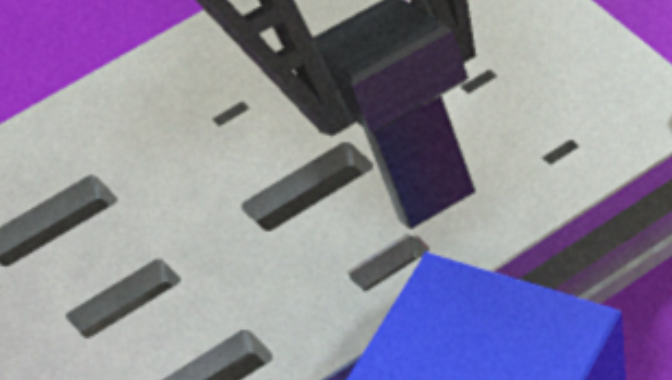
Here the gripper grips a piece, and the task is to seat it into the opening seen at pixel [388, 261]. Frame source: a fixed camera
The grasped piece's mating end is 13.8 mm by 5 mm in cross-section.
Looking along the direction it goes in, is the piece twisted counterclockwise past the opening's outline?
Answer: No.

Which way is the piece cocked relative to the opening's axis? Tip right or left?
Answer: Right

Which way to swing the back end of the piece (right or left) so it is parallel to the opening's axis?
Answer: Right

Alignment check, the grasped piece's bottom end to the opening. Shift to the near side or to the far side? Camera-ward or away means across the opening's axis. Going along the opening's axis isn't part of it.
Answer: Near side

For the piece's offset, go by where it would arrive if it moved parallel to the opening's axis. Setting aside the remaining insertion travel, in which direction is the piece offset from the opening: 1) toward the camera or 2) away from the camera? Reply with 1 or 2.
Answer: 2

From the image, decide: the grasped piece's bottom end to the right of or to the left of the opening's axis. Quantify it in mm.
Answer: Right, 10.0 mm

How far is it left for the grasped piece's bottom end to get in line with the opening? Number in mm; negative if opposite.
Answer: 10.0

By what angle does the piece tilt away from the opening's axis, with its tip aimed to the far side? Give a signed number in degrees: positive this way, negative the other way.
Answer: -15.0

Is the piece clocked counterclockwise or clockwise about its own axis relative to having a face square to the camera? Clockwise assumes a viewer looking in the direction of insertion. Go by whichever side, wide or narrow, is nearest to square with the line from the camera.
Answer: Counterclockwise
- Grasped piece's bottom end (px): [437, 205]
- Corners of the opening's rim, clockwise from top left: [346, 273], [411, 232], [429, 249], [364, 291]
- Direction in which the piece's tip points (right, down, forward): [0.23, 0.75, 0.62]
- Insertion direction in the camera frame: [0.01, 0.61, 0.79]
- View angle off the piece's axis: 57.8°
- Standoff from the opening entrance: 8.7 mm
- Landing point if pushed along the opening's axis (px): [442, 238]
